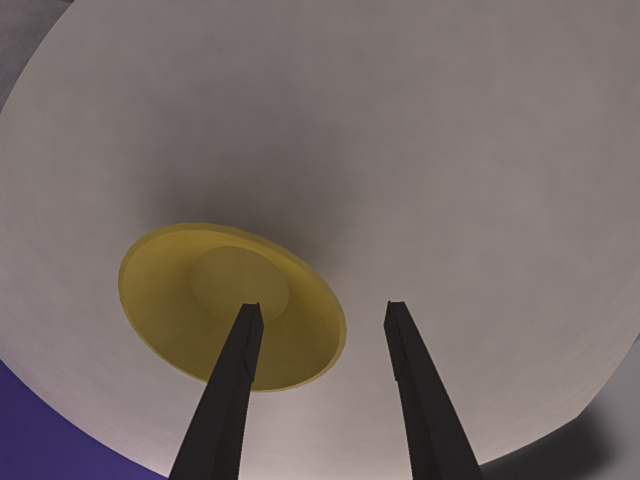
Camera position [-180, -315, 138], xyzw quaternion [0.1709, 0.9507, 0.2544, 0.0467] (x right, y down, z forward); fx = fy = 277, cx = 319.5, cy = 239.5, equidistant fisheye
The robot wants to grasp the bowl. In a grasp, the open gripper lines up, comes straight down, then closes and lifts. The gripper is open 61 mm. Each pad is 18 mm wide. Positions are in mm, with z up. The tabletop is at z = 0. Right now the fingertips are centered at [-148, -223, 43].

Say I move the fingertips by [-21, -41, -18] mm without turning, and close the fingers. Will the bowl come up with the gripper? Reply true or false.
false
